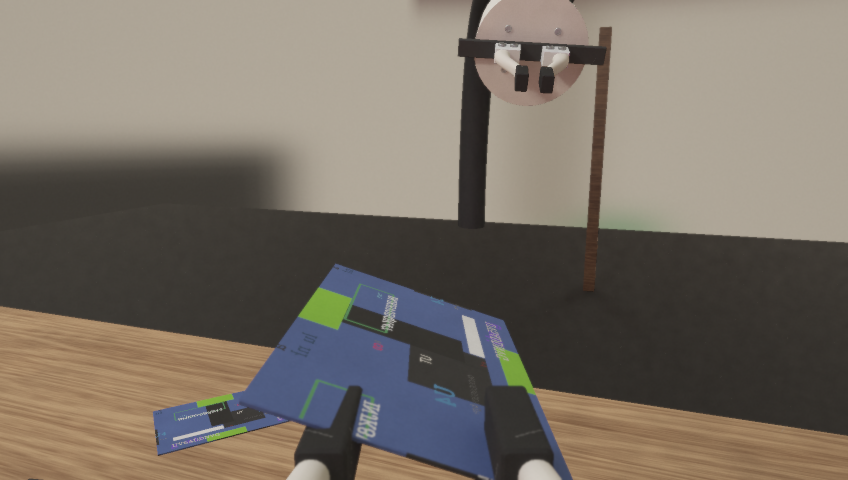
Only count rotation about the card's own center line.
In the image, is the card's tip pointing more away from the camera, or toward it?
away
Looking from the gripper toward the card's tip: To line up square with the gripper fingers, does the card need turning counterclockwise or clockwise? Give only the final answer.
counterclockwise
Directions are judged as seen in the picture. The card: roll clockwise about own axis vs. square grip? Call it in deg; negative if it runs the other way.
19.3
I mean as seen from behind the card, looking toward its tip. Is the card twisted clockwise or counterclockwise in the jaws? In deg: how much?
clockwise, 19.3°
